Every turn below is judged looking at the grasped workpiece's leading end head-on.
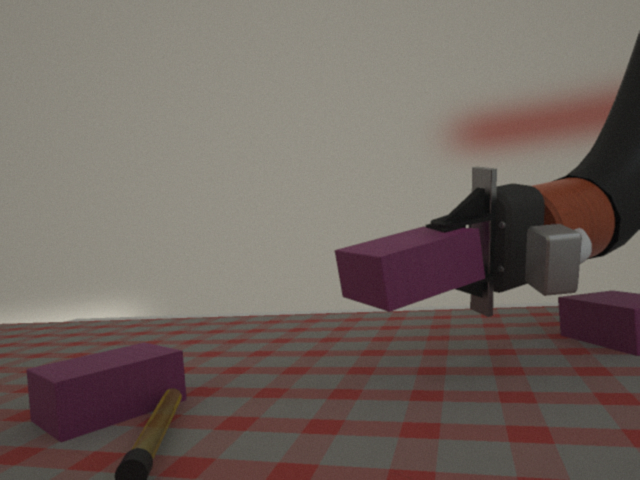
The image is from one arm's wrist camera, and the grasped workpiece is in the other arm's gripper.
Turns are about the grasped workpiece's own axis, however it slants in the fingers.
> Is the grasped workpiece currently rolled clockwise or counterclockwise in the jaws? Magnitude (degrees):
9 degrees counterclockwise

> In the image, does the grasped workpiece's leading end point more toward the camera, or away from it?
Toward

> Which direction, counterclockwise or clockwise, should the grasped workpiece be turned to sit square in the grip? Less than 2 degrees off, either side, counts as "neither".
Clockwise
